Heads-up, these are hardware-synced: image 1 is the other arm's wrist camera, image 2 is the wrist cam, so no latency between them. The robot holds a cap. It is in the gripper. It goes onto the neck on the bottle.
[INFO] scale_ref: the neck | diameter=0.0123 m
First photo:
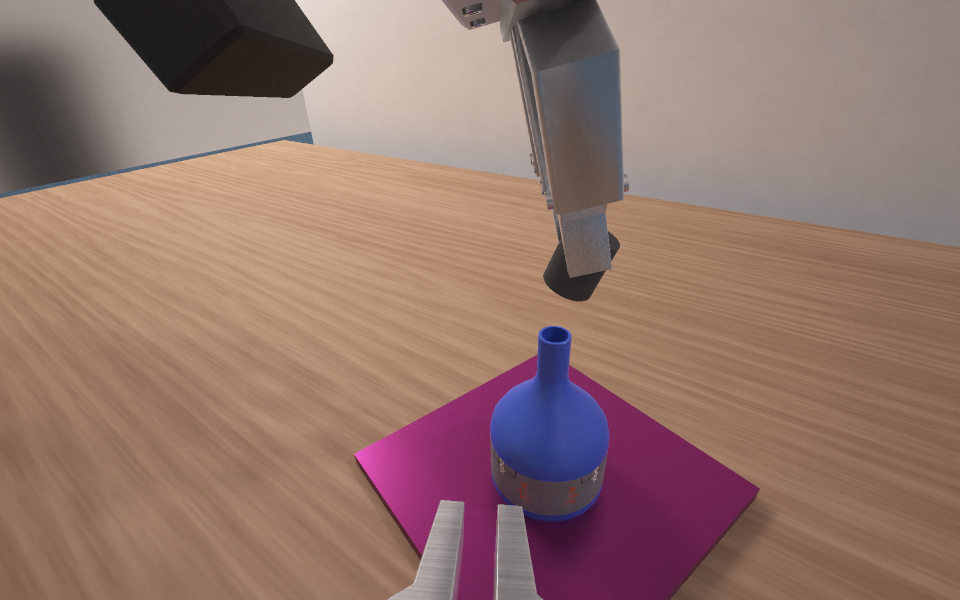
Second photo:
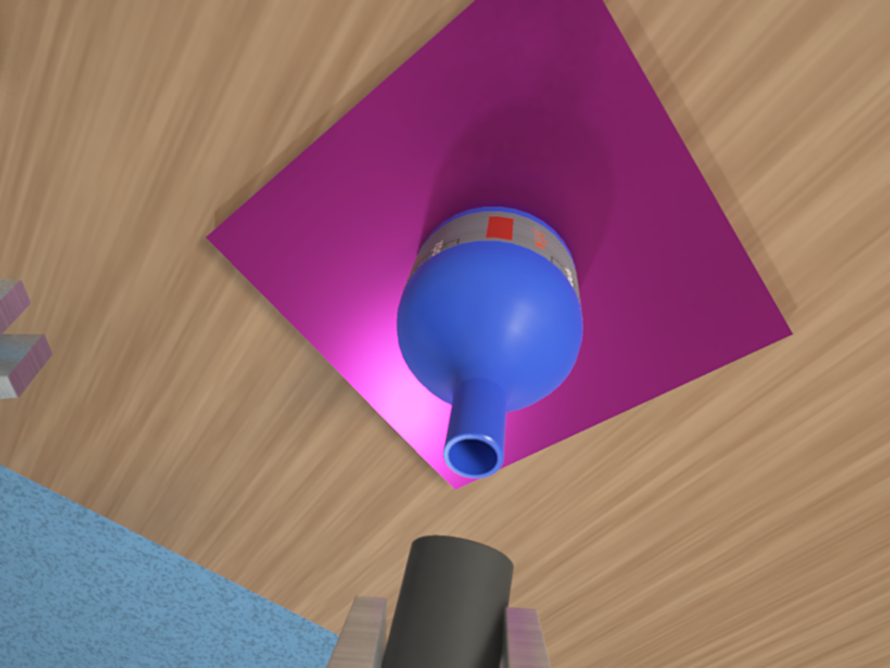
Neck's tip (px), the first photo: (554, 334)
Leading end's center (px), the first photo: (566, 285)
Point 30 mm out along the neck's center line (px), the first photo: (559, 262)
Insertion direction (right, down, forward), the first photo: [0.03, 0.86, 0.50]
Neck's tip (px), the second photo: (472, 457)
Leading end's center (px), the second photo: (462, 554)
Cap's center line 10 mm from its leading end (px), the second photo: (450, 616)
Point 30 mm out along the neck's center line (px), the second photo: (456, 591)
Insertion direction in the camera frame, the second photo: [0.12, -0.53, 0.84]
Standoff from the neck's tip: 20.9 mm
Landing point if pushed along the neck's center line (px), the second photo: (472, 468)
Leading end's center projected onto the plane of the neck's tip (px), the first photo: (562, 334)
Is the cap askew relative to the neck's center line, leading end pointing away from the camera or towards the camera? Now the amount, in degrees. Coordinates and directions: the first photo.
2 degrees away
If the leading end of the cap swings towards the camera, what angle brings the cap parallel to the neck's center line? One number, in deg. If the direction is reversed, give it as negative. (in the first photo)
2
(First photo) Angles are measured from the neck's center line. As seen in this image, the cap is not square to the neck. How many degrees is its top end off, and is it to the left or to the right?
21 degrees, to the right
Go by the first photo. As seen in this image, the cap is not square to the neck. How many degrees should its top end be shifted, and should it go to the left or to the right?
21 degrees, to the left
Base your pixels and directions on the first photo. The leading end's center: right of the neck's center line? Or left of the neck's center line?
Right
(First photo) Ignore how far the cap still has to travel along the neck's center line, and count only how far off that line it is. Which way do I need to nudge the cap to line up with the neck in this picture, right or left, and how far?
Left, 2.9 mm
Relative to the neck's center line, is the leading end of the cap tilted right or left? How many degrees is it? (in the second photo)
4 degrees right
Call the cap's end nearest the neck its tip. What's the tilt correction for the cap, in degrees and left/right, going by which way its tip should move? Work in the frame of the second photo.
4° left
